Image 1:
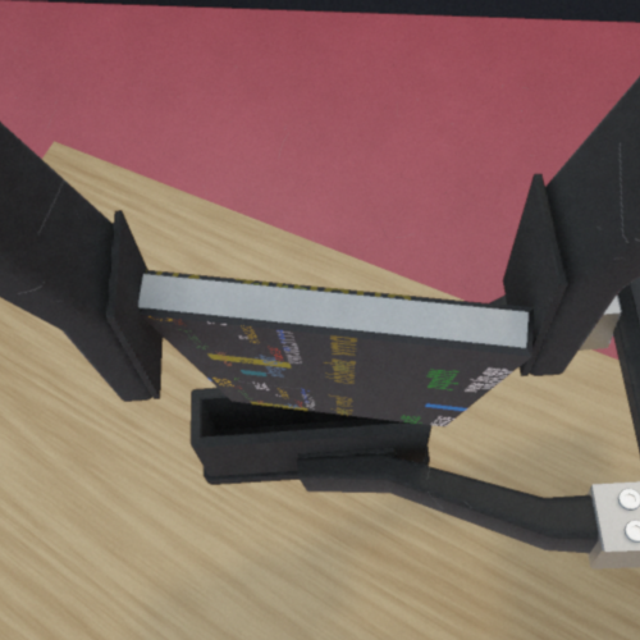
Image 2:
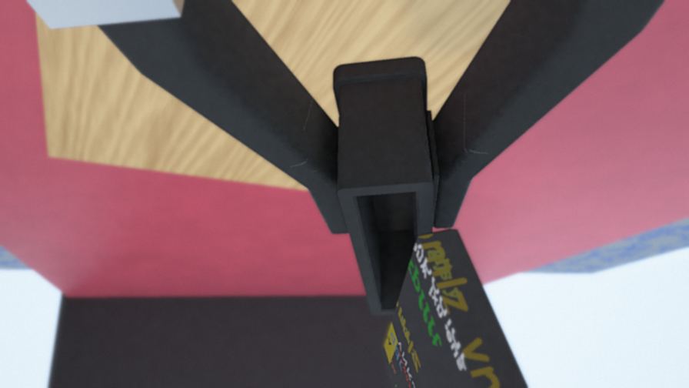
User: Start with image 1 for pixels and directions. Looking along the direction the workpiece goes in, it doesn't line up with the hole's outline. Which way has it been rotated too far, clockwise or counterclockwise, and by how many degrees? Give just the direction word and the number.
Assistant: clockwise 11
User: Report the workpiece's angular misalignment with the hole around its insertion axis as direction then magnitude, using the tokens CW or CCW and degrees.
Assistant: CW 11
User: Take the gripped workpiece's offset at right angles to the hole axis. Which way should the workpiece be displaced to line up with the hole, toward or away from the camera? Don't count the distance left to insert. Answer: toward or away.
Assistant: away
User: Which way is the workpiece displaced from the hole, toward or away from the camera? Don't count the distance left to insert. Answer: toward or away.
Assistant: toward
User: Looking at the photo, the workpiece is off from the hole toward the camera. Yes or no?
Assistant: Yes
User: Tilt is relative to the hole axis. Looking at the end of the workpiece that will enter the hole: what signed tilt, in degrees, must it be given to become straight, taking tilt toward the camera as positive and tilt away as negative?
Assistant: 14°
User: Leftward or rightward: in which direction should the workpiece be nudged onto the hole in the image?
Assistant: Leftward
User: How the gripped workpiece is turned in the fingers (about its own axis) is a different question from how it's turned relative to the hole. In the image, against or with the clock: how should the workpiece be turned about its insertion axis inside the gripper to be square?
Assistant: against the clock
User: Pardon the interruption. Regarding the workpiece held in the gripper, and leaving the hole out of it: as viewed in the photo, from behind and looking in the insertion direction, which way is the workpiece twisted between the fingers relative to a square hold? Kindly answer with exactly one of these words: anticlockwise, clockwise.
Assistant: clockwise
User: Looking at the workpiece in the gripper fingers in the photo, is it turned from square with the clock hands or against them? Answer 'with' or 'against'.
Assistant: with
